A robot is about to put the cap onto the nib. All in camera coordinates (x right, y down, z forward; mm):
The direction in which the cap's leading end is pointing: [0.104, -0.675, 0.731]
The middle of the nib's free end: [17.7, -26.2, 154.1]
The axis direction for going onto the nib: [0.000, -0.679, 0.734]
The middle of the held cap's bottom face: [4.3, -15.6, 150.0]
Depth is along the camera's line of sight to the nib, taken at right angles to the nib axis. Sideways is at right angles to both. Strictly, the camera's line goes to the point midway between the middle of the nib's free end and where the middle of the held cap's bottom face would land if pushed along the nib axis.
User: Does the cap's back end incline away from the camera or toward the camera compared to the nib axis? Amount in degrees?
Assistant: toward, 1°
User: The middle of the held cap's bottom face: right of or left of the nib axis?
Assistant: left
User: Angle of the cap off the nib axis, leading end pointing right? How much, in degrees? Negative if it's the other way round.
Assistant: 6
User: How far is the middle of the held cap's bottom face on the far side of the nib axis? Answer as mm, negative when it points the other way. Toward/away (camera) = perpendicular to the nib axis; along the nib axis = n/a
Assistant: 3
